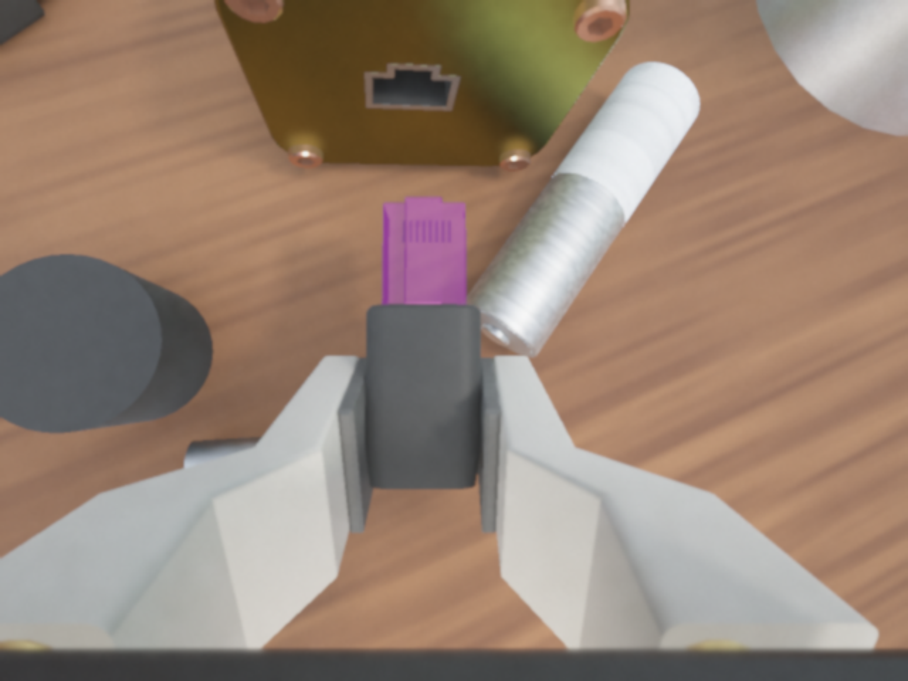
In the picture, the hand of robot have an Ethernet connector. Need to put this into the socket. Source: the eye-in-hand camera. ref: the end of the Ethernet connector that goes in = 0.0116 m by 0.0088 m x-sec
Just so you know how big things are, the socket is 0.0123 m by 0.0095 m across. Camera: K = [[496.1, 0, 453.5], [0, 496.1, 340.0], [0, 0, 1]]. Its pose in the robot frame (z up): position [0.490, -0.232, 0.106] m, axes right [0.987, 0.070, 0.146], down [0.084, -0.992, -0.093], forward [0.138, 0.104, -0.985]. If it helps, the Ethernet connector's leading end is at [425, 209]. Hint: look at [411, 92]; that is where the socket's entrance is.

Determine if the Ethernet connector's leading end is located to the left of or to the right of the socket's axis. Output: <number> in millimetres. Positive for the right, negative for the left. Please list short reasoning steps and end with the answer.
Tip at [425, 209], socket at [411, 92]
Gap along the axis ≈ 21.0 mm
Pushed straight in, it lands at [419, 74]
Its miss has a component of 9.2 px to the right
Scale that way ≈ 6.44 px/mm
Offset = 9.2 / 6.44 = 1.4 mm
Answer: 1.4
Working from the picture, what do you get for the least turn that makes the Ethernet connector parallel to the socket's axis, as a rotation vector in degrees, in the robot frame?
[0, 0, 3]
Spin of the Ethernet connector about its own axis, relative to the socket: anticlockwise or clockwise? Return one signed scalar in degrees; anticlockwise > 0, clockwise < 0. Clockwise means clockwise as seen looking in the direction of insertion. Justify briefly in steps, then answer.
Across its tip, its midline runs from [386, 209] to [465, 209]
Matched to the socket, that would run from [386, 207] to [464, 211]
So it's rolled about 8° anticlockwise
Answer: 8
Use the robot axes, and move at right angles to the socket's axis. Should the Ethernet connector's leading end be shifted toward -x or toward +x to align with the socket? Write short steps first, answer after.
Move to the right ≈ -1.4 mm, along [0.99, 0.12, 0.10]
Move further from the camera ≈ 4.6 mm, along [0.09, 0.01, -1.00]
x: -1.4 × 0.99 + 4.6 × 0.09 = -1.0 mm
Answer: -x
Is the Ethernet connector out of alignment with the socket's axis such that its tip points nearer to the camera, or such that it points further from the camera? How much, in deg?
0°
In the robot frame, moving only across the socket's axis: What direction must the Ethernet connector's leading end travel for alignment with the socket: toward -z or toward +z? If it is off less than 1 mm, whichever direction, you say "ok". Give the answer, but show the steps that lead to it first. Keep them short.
Move to the right ≈ -1.4 mm, along [0.99, 0.12, 0.10]
Move further from the camera ≈ 4.6 mm, along [0.09, 0.01, -1.00]
z: -1.4 × 0.1 + 4.6 × -1.0 = -4.7 mm
Answer: -z
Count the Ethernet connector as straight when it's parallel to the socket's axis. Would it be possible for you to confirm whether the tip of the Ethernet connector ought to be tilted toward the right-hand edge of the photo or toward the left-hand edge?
It ought to be tilted toward the left-hand edge.
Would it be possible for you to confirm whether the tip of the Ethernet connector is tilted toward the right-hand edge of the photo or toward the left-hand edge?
It is tilted toward the right-hand edge.
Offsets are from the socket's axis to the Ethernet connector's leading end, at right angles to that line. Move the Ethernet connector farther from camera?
Yes
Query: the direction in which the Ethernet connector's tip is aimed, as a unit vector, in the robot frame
[-0.07, 1.00, 0.01]
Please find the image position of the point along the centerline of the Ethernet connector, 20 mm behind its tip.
[425, 345]
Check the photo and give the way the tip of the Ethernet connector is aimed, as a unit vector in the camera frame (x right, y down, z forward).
[0.00, -1.00, 0.09]
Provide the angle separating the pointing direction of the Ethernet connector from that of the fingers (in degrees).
62°
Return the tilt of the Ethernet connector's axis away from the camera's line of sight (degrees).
70°
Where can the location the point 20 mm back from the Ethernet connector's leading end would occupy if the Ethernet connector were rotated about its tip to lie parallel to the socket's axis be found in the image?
[431, 344]
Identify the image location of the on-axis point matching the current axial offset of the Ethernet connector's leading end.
[416, 220]
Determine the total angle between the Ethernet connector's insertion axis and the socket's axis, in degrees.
3°
